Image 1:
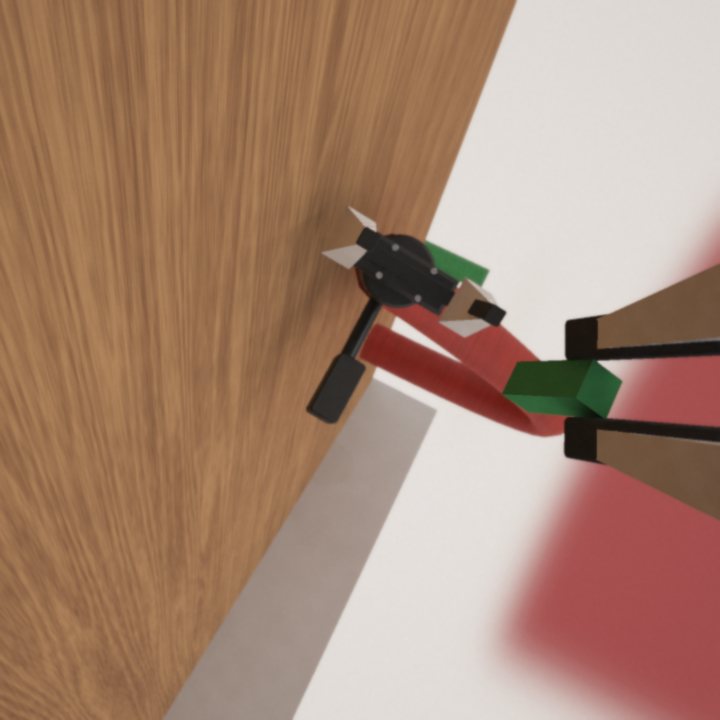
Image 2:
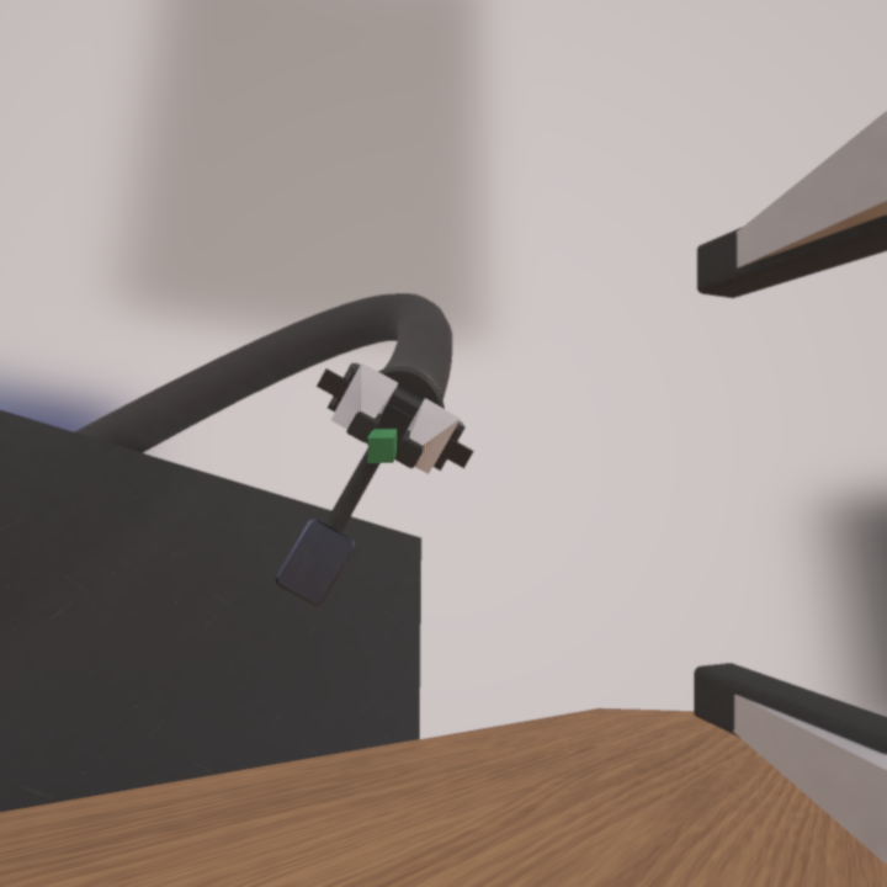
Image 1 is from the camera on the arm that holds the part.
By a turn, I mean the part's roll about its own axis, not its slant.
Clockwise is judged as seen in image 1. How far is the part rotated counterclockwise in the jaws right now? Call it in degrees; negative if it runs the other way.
-29
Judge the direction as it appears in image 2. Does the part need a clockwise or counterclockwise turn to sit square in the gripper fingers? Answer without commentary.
Clockwise
